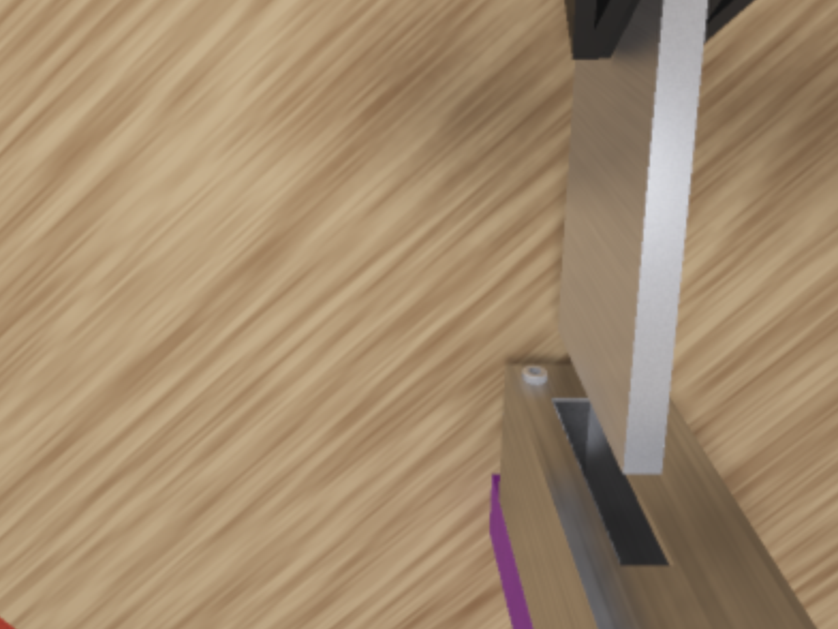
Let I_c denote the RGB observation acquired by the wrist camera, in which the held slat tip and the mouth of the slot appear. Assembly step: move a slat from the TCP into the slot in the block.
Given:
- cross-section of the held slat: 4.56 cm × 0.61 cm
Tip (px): (602, 393)
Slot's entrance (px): (604, 470)
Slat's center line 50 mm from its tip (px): (623, 129)
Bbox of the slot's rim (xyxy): [553, 398, 670, 563]
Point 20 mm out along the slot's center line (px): (612, 375)
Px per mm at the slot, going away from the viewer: 3.3
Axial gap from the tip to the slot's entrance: 17.3 mm
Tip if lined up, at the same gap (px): (611, 388)
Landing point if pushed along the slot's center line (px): (596, 476)
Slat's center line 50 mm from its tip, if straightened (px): (623, 129)

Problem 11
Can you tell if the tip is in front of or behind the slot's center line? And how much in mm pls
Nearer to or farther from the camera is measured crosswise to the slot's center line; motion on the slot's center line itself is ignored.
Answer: In front, 2.3 mm

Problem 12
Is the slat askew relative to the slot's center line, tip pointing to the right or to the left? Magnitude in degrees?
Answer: 0 deg
